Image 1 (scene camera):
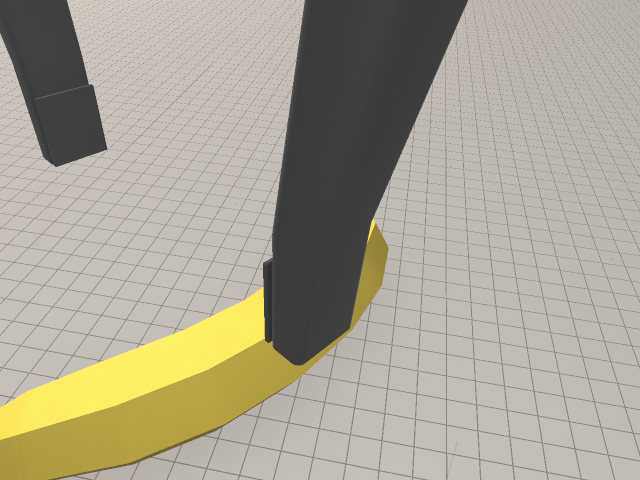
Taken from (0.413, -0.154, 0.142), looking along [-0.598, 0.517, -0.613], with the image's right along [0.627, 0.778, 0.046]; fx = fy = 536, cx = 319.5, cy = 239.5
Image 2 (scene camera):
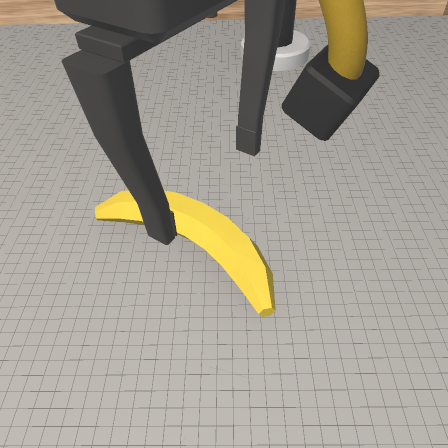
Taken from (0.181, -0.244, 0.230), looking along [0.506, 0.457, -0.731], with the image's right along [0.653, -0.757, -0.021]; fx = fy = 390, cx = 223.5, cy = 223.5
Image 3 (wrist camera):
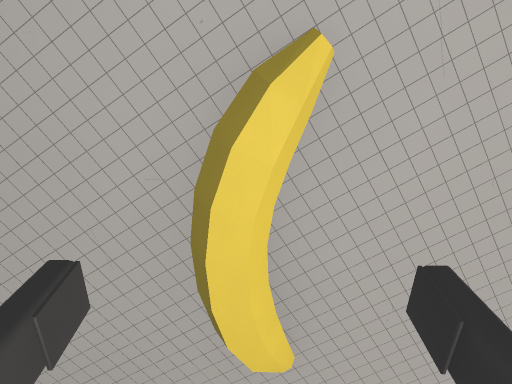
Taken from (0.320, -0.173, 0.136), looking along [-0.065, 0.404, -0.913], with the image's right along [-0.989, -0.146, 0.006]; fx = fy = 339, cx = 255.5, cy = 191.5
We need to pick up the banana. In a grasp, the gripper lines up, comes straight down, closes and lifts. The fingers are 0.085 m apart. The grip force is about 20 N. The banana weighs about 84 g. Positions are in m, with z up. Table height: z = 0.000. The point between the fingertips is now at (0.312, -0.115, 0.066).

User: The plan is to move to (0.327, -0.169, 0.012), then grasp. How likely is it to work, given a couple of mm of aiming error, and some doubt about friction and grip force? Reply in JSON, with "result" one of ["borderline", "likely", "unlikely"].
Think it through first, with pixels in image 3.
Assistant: Open fingertips: (103, 47) and (355, 53)
Their height above the table: 0.012 m
Way in: clear.
The fingers overlap it by 0.008 m from their tips.
They meet a corner or a slope.
That's too steep for friction to hold.
Answer: {"result": "unlikely"}
